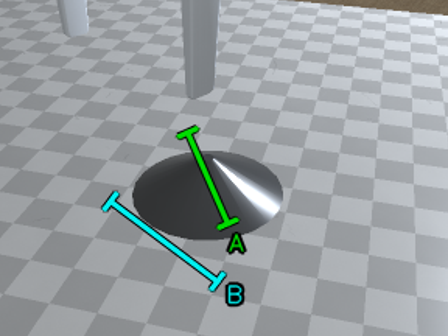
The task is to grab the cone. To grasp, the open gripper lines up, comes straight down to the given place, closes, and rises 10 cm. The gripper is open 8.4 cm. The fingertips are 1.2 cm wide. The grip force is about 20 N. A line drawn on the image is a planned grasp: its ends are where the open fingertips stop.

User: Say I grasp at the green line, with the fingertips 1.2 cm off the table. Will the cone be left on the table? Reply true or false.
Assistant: true
